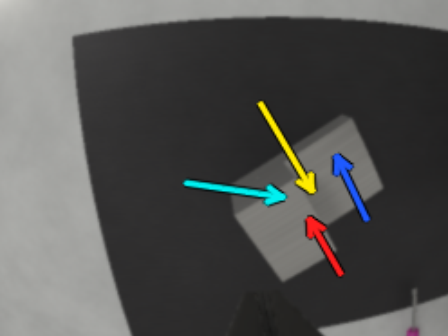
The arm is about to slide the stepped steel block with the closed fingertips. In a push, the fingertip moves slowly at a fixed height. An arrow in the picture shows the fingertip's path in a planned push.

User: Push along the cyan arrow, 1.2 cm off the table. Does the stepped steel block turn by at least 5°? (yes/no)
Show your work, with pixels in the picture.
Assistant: The push goes from [186, 183] to [282, 197].
In the picture, it goes mostly right.
The center of mass is at [299, 202]. Projected to the push's height, it's at [296, 198].
The push's line passes through the center of mass.
Pushing right, through the center of mass, slides it with almost no turn.
Answer: no
